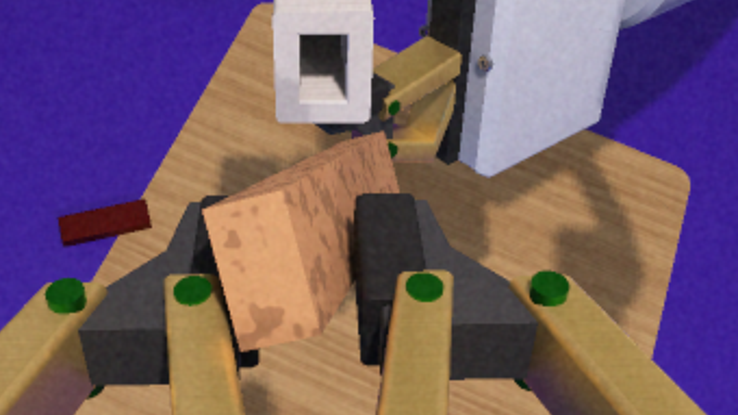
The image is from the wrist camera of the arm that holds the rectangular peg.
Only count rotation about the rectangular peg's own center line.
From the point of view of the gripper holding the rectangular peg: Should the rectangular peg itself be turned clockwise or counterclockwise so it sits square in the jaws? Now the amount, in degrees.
Clockwise, 14°

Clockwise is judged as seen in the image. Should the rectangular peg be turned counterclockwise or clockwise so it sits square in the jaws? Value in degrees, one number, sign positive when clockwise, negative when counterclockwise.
14

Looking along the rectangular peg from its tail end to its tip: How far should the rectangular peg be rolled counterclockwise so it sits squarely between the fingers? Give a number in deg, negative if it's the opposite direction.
-14

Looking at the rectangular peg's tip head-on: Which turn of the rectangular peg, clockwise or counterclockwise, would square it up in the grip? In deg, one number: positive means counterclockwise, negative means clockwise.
14
